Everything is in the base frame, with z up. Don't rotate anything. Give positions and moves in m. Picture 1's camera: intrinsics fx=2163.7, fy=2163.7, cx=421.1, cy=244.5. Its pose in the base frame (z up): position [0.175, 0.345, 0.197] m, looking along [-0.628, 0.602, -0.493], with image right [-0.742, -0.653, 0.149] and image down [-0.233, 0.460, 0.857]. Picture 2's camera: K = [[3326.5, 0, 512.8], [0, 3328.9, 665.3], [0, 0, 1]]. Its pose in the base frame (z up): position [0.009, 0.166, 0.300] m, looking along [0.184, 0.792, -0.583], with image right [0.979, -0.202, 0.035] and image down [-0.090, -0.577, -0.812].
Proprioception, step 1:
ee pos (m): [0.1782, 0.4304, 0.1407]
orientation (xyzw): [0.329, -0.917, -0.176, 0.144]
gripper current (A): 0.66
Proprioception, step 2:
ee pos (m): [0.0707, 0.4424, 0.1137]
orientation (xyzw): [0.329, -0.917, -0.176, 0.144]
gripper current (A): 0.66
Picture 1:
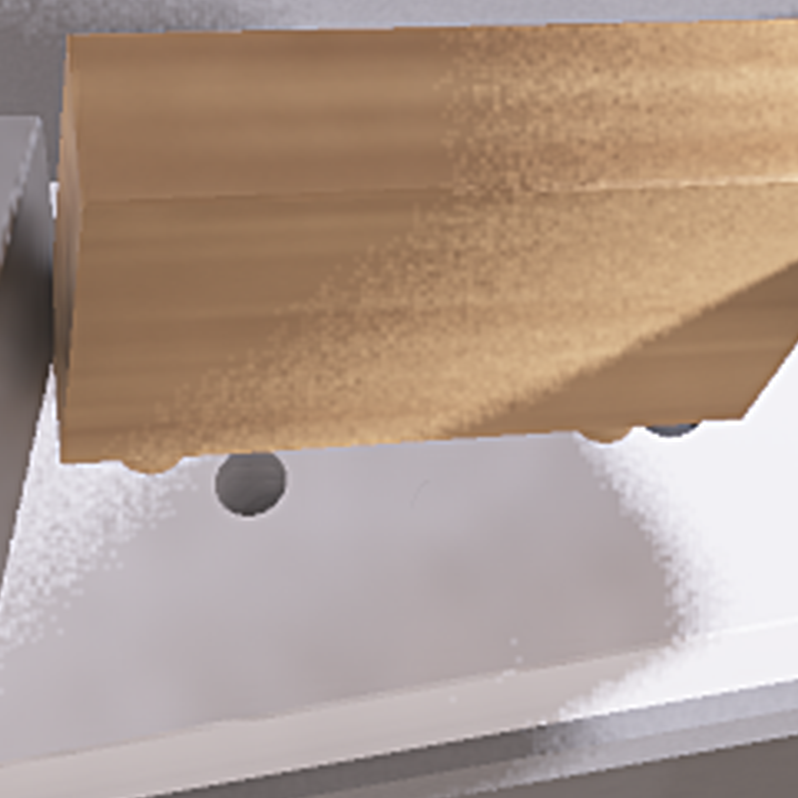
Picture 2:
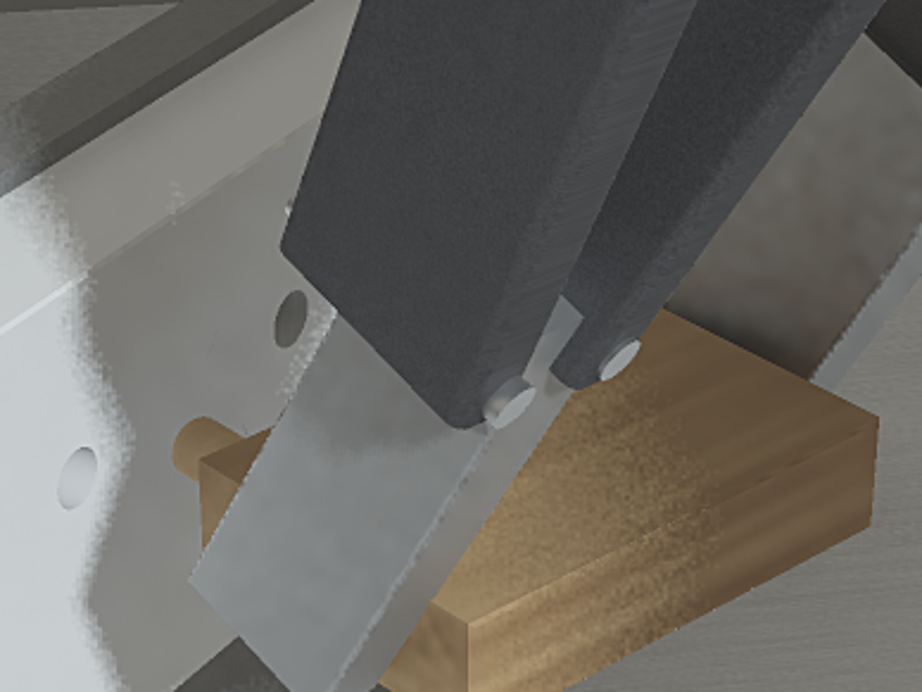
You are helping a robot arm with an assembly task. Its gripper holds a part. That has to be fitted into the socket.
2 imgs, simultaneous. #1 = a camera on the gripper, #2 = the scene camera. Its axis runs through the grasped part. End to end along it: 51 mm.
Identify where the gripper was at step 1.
[0.1782, 0.4304, 0.1407]
